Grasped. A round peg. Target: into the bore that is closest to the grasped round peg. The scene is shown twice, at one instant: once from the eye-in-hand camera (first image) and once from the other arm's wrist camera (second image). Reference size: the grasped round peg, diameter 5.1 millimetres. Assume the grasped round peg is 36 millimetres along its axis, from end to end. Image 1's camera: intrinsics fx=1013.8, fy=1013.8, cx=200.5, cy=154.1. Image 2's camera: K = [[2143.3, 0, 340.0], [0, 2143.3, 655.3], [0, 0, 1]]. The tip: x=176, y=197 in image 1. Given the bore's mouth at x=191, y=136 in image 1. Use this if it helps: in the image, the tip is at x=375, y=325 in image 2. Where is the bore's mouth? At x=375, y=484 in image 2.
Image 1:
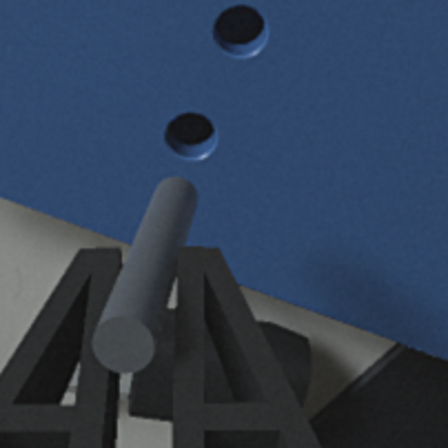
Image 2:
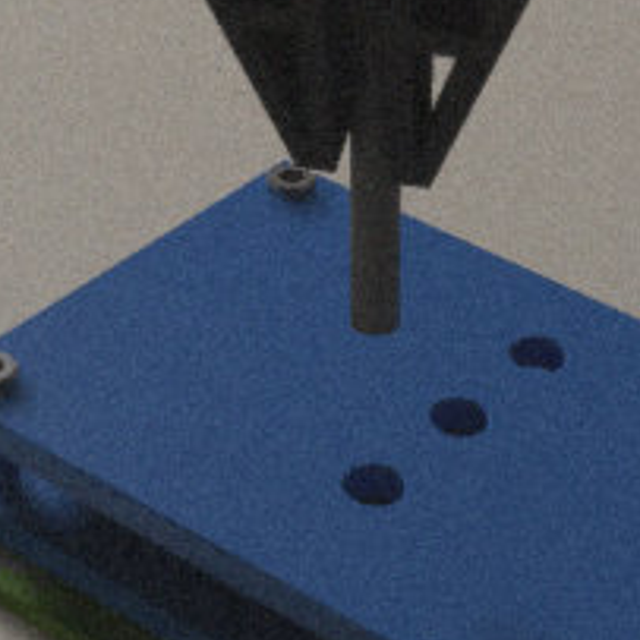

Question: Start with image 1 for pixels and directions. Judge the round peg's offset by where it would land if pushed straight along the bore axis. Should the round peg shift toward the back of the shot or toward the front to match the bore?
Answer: Toward the back
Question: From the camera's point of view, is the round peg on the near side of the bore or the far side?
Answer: The near side.
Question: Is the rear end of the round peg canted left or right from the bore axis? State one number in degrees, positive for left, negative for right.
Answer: 6
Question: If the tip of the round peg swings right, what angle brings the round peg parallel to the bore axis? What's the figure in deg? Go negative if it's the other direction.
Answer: -6
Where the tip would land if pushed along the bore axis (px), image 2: x=364, y=473
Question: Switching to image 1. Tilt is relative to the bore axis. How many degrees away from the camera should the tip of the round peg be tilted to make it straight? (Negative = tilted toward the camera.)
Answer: -9°
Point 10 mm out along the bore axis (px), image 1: x=190, y=171
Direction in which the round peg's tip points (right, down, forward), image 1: [0.10, -0.29, 0.95]
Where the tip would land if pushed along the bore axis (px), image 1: x=179, y=126
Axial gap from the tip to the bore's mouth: 19 mm
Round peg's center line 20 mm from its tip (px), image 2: x=375, y=134
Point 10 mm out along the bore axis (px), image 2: x=380, y=409
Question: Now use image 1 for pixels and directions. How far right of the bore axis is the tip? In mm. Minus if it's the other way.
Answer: -2
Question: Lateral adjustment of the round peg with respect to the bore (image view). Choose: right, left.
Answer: Right
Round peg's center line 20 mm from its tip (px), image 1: x=151, y=267
